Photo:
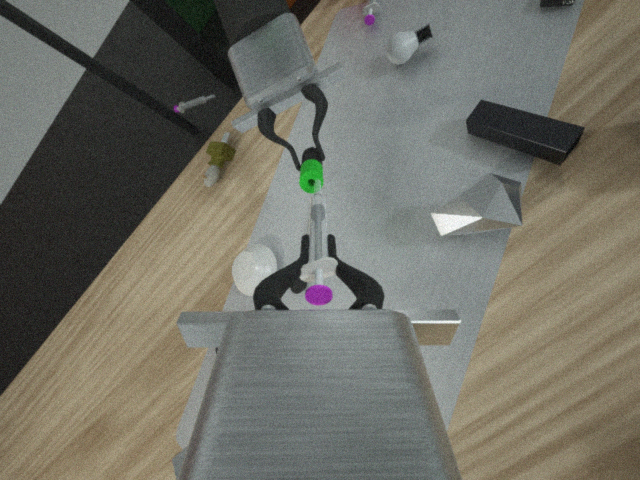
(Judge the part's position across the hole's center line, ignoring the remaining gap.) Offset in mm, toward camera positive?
2.6 mm

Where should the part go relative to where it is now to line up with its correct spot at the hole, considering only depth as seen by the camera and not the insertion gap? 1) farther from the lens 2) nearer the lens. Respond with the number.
1

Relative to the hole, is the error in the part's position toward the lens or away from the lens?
Toward the lens

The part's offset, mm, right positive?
4.5 mm

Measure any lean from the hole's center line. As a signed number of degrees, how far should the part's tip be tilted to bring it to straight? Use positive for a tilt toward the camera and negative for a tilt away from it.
-2°
